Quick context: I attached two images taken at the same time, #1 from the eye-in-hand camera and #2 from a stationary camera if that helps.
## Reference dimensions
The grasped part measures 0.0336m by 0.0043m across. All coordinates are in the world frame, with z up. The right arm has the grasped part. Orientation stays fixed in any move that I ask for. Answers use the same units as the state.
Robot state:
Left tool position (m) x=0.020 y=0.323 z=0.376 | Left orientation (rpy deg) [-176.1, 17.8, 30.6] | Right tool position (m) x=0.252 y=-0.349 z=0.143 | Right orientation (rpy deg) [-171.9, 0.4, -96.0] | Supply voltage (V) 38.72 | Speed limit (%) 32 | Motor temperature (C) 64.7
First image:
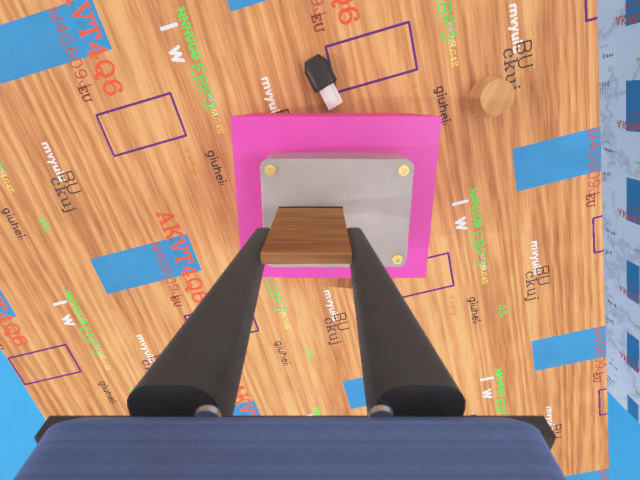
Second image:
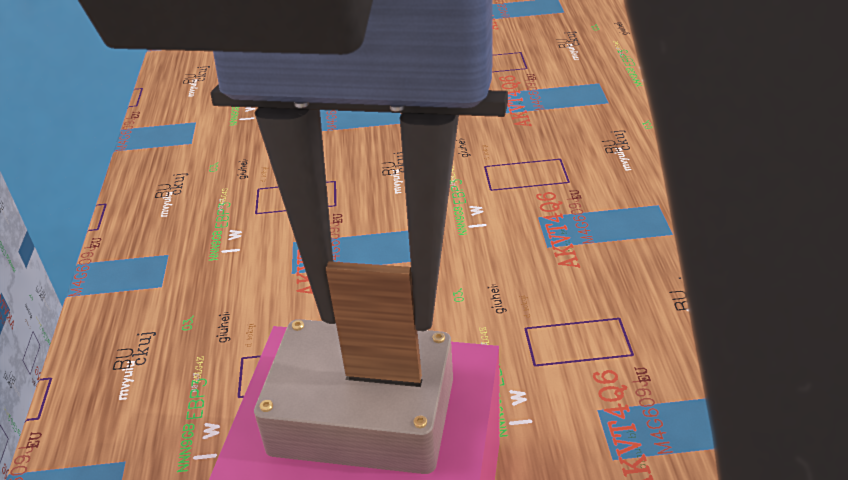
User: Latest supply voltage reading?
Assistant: 38.72 V
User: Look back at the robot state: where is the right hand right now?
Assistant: x=0.252 y=-0.349 z=0.143
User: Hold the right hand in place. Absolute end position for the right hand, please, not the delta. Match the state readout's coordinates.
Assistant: x=0.252 y=-0.349 z=0.143
